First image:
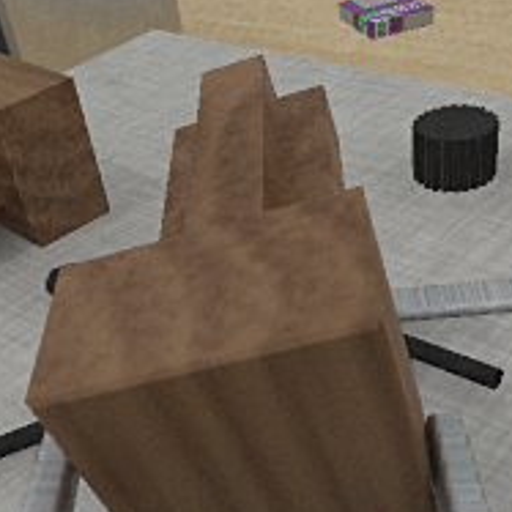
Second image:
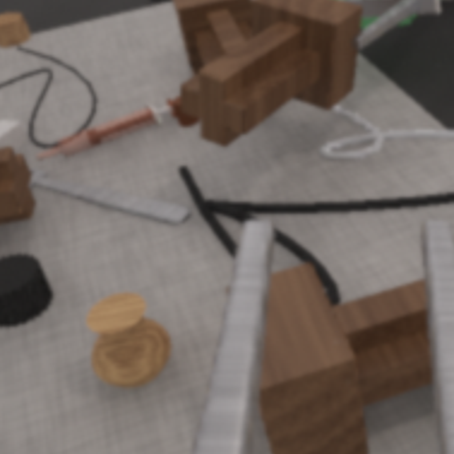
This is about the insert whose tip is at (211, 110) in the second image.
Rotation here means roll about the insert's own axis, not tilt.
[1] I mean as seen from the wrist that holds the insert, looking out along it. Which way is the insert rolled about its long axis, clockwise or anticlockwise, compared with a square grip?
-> Anticlockwise
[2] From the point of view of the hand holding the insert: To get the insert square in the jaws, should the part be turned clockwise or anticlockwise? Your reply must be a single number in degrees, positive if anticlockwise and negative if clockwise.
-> -18
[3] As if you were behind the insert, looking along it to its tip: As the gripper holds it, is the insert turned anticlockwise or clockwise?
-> Anticlockwise
